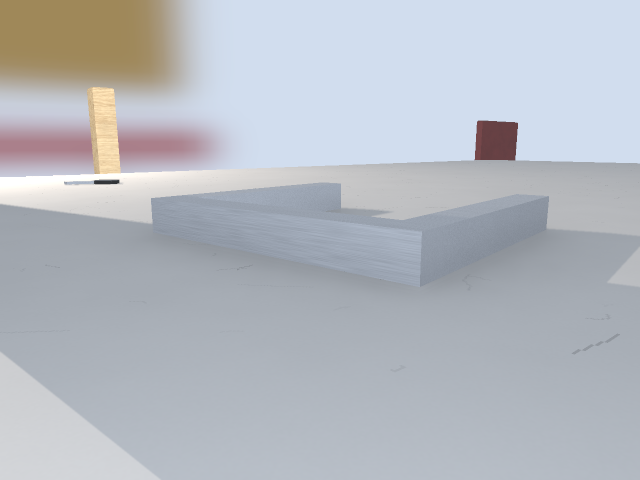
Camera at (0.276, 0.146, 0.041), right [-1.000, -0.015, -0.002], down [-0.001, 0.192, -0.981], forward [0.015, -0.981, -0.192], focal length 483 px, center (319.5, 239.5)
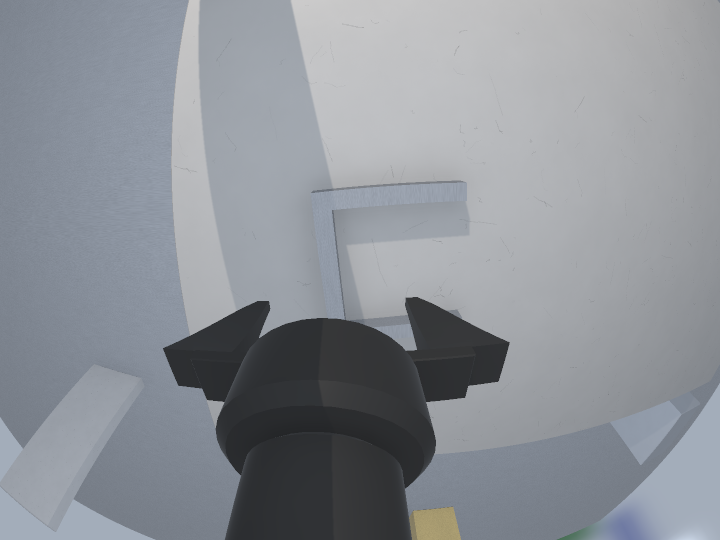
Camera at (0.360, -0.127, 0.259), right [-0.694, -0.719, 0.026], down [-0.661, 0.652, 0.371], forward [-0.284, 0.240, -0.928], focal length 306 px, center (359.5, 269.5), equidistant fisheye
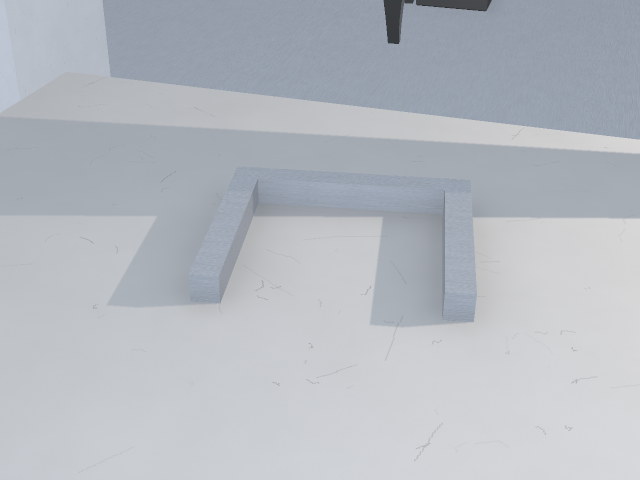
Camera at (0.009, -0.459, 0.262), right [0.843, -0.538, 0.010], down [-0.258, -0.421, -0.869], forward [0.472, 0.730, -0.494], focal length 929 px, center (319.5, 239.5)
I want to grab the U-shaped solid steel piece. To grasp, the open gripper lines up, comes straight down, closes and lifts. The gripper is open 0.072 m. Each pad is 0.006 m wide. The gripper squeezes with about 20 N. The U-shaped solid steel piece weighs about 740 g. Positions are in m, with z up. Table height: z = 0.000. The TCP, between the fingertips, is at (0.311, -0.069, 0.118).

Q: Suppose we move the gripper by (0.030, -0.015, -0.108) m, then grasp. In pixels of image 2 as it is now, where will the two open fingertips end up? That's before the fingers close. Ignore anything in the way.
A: (286, 208) and (373, 204)

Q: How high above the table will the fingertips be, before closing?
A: 0.010 m

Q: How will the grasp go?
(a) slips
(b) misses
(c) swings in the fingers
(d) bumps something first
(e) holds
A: d
